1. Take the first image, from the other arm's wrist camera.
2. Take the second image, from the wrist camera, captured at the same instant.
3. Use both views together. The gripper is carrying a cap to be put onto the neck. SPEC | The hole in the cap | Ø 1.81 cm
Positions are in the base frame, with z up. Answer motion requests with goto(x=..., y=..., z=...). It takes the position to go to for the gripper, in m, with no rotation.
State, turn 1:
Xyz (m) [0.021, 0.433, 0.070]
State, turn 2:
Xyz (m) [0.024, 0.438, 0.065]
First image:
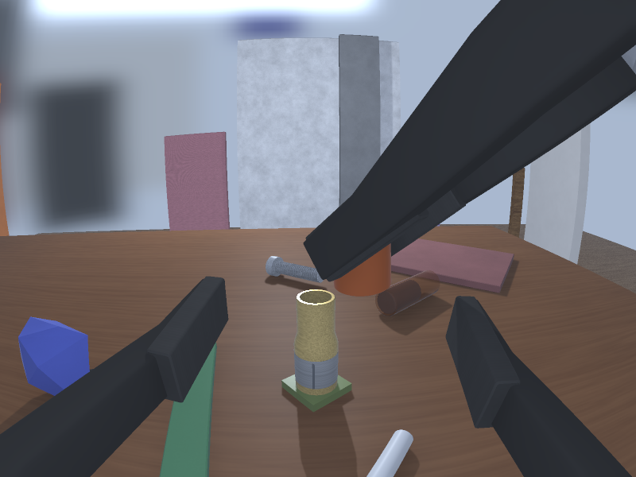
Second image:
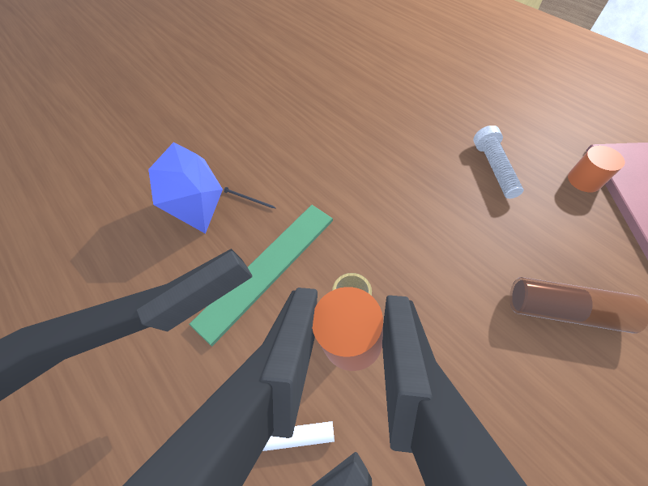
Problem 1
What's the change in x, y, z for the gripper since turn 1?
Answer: [0.003, 0.005, -0.005]
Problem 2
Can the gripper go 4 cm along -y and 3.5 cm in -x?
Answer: goto(x=-0.011, y=0.398, z=0.065)
